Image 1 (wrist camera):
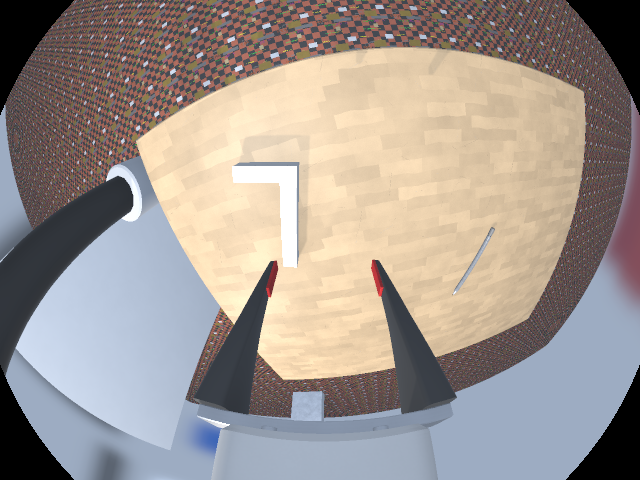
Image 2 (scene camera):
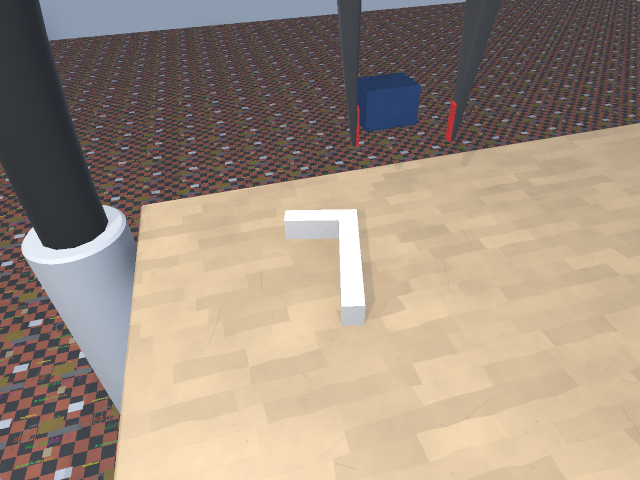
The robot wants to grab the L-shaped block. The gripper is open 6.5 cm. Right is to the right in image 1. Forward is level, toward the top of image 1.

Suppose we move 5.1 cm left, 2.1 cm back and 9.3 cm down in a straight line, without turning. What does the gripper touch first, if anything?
Nothing
